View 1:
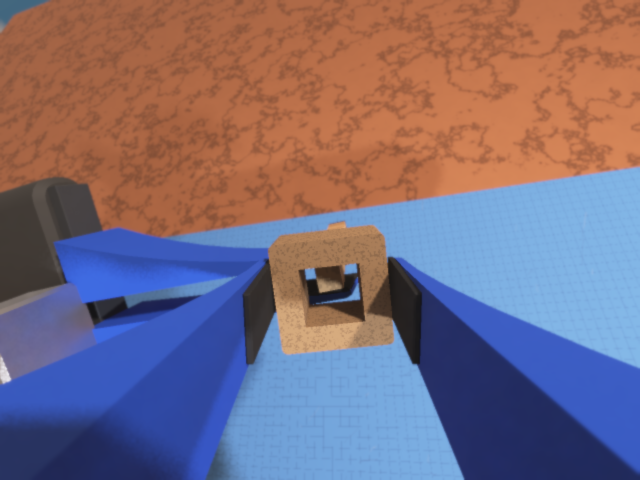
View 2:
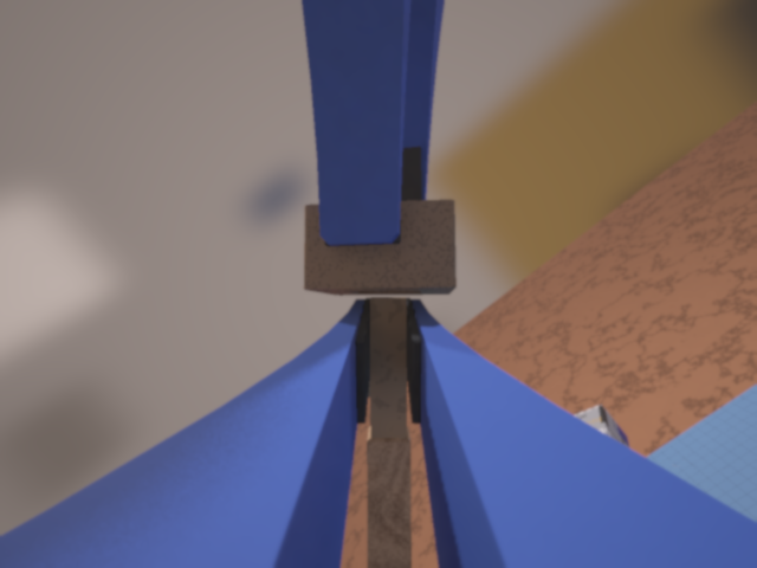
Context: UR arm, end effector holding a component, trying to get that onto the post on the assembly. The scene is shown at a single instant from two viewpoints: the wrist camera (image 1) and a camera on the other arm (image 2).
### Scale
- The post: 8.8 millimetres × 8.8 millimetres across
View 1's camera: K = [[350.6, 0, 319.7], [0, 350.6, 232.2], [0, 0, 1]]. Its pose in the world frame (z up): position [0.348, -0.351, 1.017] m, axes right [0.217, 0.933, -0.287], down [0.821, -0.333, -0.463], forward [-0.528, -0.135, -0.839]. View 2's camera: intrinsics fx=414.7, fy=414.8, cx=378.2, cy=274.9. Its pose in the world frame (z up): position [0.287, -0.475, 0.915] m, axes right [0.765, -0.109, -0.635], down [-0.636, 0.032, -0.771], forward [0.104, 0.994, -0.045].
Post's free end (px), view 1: (329, 278)
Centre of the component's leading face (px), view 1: (331, 277)
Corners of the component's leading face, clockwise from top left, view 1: (277, 235), (375, 224), (384, 318), (290, 328)
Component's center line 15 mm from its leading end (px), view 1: (332, 291)
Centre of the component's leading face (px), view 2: (386, 292)
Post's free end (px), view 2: (388, 297)
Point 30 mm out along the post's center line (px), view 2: (387, 180)
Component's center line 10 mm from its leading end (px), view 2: (385, 254)
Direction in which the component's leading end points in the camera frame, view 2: [0.00, 1.00, -0.09]
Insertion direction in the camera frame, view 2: [0.00, 1.00, -0.03]
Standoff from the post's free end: 1 mm
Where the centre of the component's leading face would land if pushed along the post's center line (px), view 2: (386, 297)
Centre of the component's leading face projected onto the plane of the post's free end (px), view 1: (331, 276)

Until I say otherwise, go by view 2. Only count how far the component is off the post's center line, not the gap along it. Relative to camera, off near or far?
Far

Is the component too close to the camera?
No.

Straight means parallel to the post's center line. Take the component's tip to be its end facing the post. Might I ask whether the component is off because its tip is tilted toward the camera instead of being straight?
Yes

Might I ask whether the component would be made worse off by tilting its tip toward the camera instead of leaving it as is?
Yes

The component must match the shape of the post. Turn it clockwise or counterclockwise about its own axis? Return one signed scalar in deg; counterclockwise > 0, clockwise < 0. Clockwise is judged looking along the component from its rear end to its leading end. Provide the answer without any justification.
6

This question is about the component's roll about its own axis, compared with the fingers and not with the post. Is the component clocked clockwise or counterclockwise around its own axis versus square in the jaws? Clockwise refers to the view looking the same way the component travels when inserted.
Counterclockwise

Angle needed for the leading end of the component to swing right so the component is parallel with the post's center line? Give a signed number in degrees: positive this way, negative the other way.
0

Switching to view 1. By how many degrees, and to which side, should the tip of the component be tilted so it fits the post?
3° to the right

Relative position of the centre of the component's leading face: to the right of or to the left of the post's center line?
Right

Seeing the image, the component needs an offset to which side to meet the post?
The left
